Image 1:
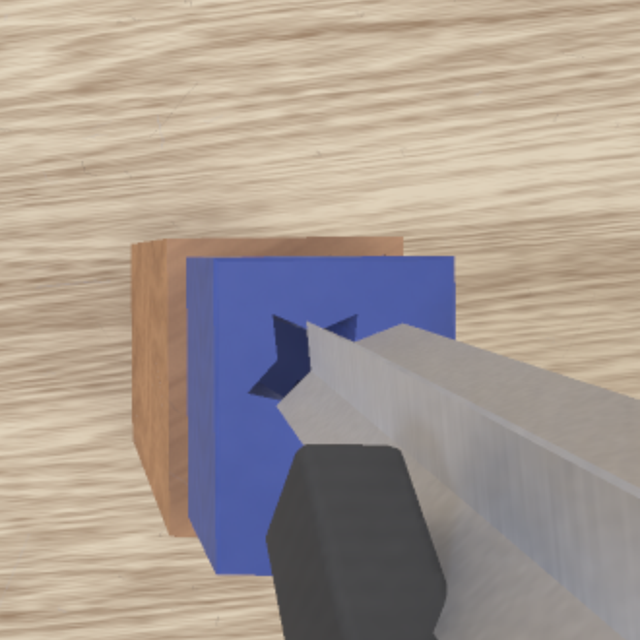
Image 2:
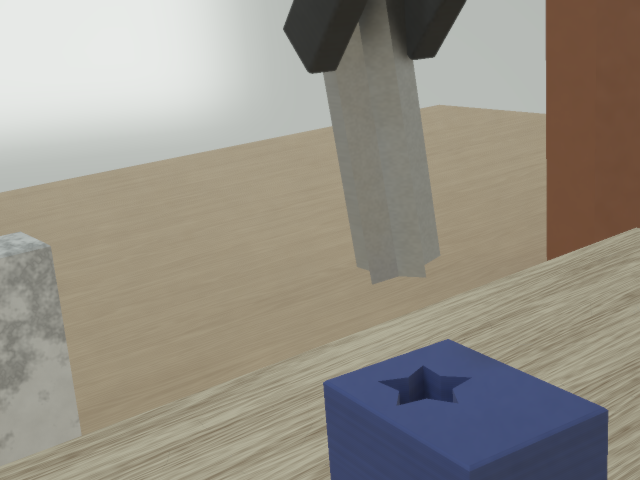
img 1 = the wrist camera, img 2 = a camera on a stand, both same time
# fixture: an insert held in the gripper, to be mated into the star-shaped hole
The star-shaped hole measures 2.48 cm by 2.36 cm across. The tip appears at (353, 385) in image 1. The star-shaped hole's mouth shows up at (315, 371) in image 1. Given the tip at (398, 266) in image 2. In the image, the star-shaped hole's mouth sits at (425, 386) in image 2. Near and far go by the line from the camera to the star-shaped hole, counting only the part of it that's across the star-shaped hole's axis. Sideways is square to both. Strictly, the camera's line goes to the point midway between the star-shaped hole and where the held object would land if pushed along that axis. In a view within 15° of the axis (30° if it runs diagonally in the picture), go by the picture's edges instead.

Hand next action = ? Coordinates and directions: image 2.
Swing the insert's tail end 5° right and 5° farther from the camera, pivoting on its tip. Shift the insert 5.2 mm right. Then slide it straight in.
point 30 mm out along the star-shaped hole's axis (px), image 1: (378, 400)
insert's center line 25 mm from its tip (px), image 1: (402, 421)
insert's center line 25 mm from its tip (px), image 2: (383, 171)
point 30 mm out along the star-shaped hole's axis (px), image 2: (420, 276)
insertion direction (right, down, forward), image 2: [0.07, 0.96, 0.28]
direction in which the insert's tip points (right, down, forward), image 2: [0.17, 0.92, 0.34]
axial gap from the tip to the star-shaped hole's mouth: 32.9 mm
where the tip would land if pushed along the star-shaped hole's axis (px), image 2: (404, 387)
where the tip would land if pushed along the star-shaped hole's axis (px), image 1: (290, 356)
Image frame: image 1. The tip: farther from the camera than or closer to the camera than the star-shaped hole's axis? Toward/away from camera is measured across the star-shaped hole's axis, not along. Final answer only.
closer
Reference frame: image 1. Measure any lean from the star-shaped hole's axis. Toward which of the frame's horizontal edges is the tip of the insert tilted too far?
Toward the top edge
